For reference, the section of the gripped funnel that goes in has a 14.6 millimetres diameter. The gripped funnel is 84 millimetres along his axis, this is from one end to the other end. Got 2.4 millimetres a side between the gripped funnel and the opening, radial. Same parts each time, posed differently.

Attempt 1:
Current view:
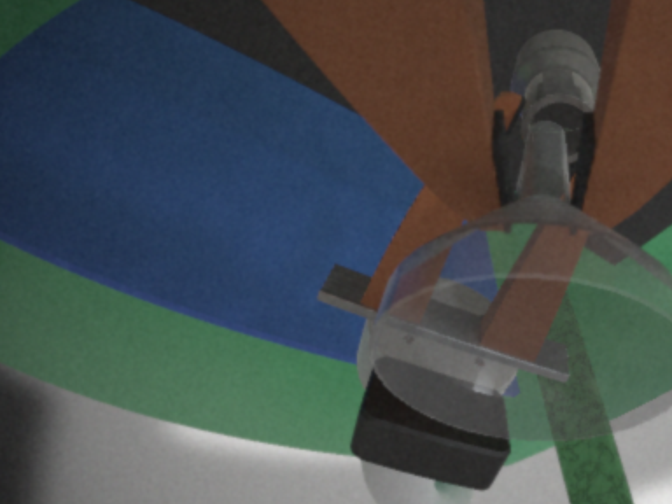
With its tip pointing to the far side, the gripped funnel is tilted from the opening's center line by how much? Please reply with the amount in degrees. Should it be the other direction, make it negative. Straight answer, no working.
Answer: -4

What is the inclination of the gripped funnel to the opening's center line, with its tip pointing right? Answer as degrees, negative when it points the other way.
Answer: 1

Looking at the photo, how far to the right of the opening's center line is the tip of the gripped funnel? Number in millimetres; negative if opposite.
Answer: -4
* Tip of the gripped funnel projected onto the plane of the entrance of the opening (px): (546, 133)

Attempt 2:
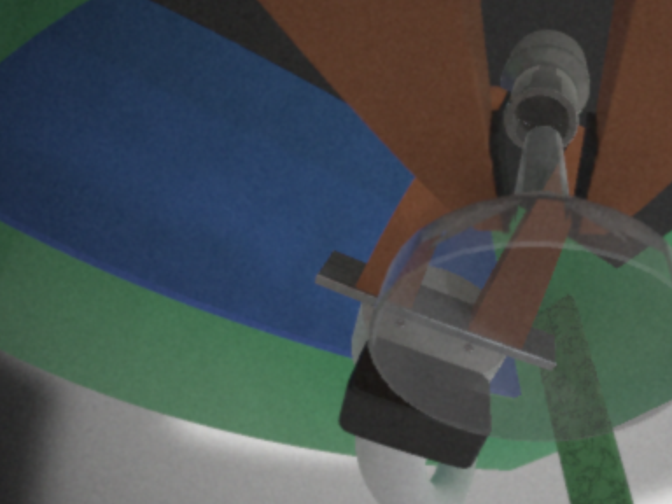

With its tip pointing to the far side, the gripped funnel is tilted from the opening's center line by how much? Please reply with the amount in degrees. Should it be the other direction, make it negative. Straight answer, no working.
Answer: -1

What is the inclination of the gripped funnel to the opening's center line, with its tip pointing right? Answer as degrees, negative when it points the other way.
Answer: -2

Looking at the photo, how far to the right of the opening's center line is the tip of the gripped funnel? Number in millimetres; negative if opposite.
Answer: 1
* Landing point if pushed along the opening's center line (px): (544, 128)

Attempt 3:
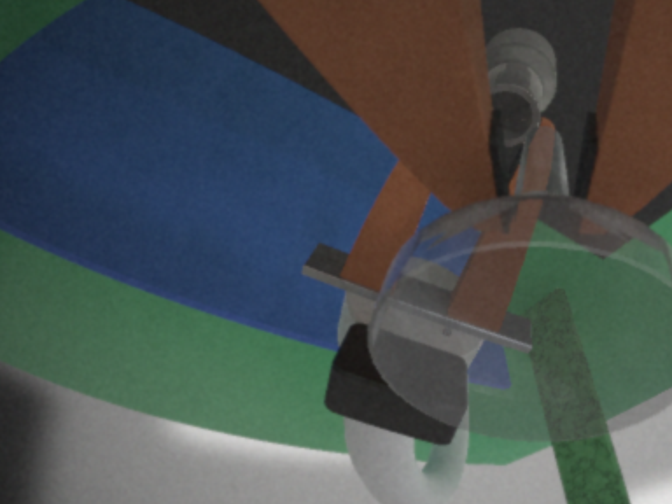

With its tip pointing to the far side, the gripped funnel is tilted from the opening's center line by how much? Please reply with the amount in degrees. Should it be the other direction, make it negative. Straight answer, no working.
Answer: 0

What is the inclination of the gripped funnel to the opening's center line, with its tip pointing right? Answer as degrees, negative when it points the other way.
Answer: 0

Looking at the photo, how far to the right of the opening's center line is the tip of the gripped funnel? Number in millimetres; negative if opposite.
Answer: 14
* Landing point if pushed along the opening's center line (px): (543, 116)

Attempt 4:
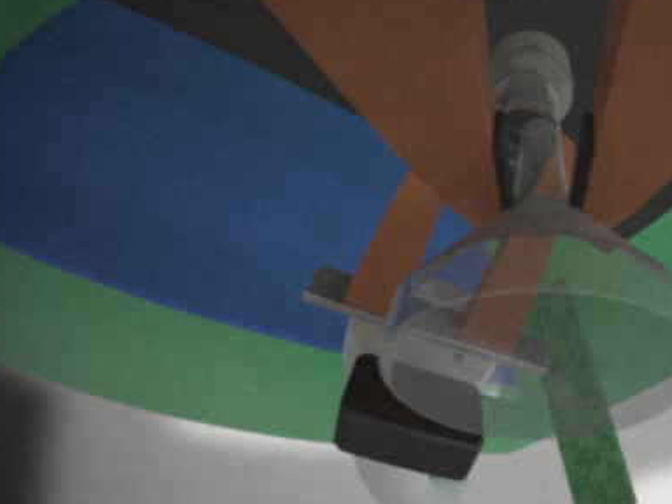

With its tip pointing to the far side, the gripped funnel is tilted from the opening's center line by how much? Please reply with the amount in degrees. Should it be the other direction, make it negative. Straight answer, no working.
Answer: -4

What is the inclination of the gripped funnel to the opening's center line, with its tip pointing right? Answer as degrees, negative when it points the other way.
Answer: -1

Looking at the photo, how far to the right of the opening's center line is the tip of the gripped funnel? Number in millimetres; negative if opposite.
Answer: 6
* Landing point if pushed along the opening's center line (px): (540, 127)

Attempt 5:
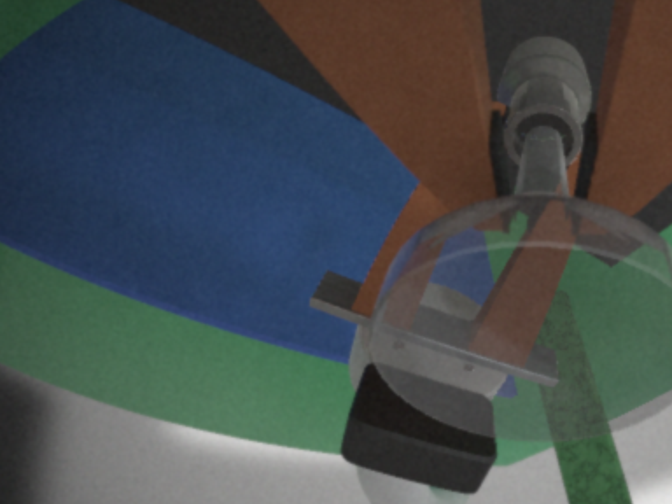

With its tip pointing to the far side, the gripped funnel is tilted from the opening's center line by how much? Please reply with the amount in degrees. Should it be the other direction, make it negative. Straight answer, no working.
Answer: 0

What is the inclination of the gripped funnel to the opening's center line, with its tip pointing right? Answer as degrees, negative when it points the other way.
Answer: 0

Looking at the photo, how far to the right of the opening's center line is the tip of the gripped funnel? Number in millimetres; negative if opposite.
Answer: 0
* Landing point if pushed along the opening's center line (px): (543, 140)

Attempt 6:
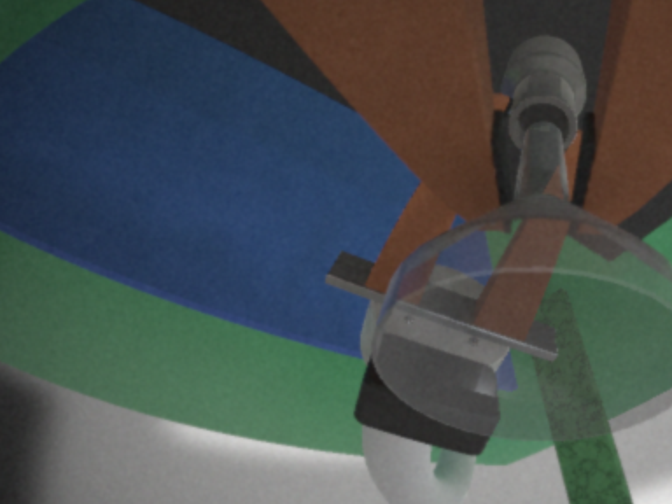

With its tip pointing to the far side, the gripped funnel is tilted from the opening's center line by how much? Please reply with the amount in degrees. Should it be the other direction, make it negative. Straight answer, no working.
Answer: -3

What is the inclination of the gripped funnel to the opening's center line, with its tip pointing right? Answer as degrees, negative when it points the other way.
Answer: 0

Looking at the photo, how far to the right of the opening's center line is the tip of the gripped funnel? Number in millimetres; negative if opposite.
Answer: 0
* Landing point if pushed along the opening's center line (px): (543, 114)

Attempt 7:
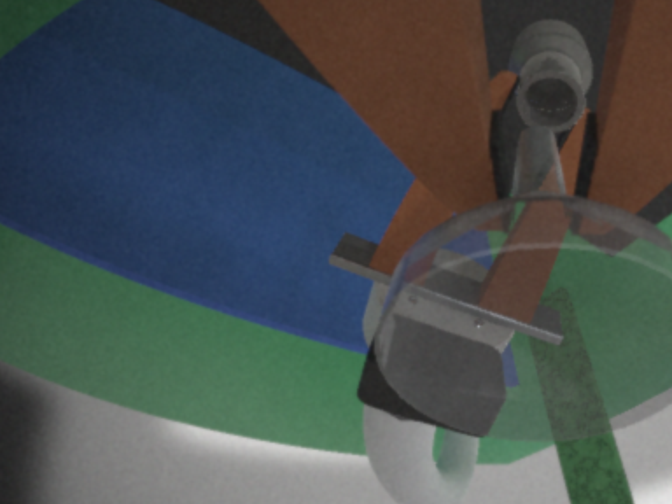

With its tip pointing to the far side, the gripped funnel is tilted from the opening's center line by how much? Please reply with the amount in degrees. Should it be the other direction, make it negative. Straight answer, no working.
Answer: 0

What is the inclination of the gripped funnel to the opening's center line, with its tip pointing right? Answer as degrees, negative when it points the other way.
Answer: -2

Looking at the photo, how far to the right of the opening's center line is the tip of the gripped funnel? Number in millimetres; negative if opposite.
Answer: -4
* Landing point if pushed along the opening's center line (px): (538, 112)

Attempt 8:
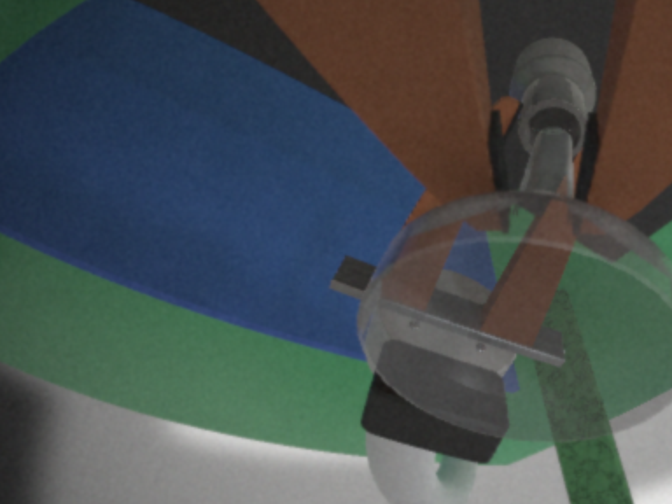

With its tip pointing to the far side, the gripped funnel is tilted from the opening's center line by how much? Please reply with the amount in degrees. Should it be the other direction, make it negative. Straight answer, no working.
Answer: 1

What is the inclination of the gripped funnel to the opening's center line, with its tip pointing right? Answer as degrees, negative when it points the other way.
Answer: 4

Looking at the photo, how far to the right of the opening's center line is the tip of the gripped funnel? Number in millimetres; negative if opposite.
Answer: 0
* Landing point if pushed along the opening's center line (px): (553, 123)
